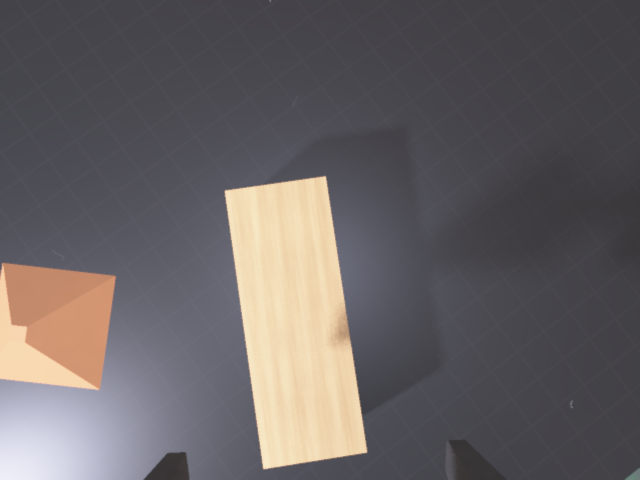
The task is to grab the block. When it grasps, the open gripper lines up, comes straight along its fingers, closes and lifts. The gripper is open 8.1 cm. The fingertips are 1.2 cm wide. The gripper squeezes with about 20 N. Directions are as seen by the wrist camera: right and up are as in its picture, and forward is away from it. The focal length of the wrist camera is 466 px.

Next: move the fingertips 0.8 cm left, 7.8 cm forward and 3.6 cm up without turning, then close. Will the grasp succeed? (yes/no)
yes

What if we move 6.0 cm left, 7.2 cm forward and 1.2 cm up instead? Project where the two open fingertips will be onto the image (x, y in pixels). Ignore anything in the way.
[103, 365] and [277, 358]

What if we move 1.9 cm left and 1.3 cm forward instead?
[143, 447] and [380, 436]

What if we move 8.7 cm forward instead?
[237, 381] and [399, 374]

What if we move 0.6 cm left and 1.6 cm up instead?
[169, 413] and [427, 402]

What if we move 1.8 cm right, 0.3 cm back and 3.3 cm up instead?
[245, 361] and [508, 351]

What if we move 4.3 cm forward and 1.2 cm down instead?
[218, 443] and [417, 435]

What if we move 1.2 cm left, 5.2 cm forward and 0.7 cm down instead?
[195, 422] and [385, 413]
